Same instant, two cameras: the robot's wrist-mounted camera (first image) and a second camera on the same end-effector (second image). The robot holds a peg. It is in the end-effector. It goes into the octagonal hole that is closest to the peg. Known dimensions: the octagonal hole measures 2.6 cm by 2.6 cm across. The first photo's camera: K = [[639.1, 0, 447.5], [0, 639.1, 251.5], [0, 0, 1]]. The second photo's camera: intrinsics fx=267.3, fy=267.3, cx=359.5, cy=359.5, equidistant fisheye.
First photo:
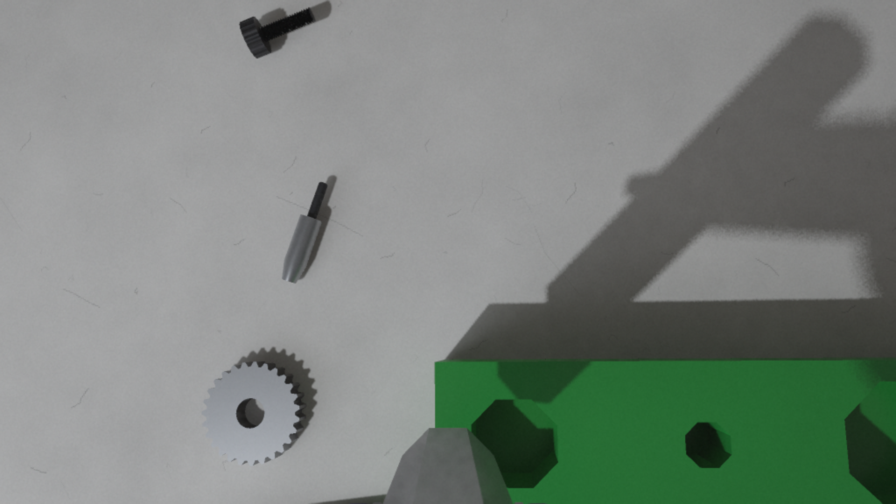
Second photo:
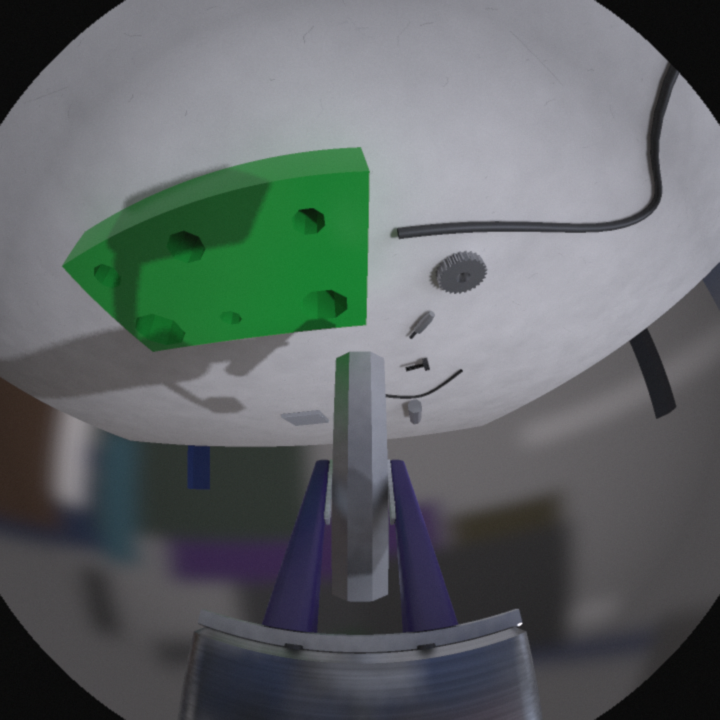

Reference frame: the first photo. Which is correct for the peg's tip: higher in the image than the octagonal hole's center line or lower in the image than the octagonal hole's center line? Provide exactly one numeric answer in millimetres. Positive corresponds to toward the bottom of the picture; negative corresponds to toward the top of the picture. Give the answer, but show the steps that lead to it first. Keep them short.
Tip at (448, 474), octagonal hole at (514, 443)
Gap along the axis ≈ 37.8 mm
Pushed straight in, it lands at (460, 449)
Its miss has a component of 6.9 px toward the bottom of the picture
Scale that way ≈ 3.4 px/mm
Offset = 6.9 / 3.4 = 2.0 mm
Final answer: 2.0
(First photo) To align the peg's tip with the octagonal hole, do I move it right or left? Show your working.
Tip at (448, 474), octagonal hole at (514, 443)
Gap along the axis ≈ 37.8 mm
Pushed straight in, it lands at (460, 449)
Its miss has a component of 53.5 px left
Scale that way ≈ 3.3 px/mm
Offset = 53.5 / 3.3 = 16.2 mm
Final answer: right
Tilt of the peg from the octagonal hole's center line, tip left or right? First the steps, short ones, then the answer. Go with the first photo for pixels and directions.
Tip at (448, 474)
20 mm back along its center line: (448, 494)
If it were straight, that would be at (438, 493)
The difference has a component of 9.6 px right
At about 4.61 px/mm, that's 9.6 / 4.61 = 2.1 mm
Its rear end leans asin(2.1 / 20) = 6° that way, so its tip points left
Final answer: left
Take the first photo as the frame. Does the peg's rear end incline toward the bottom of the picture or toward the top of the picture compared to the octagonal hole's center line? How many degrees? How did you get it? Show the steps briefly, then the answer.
Tip at (448, 474)
20 mm back along its center line: (448, 494)
If it were straight, that would be at (438, 493)
The difference has a component of 0.1 px toward the top of the picture
At about 4.84 px/mm, that's 0.1 / 4.84 = 0.0 mm
Its rear end leans asin(0.0 / 20) = 0° that way
Final answer: 0°
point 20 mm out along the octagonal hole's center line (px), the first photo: (514, 454)
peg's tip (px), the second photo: (360, 362)
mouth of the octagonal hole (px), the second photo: (324, 305)
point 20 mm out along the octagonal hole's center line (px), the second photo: (325, 336)
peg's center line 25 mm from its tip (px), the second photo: (360, 412)
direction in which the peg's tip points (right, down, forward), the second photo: [0.00, -0.90, 0.44]
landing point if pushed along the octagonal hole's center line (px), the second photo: (352, 300)
